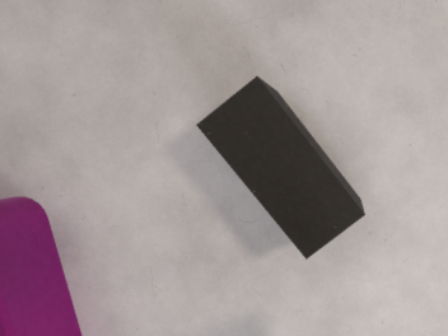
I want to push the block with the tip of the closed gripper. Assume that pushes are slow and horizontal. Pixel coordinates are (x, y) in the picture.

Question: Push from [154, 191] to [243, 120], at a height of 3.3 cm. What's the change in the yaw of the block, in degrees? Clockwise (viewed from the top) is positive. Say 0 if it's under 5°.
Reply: 26
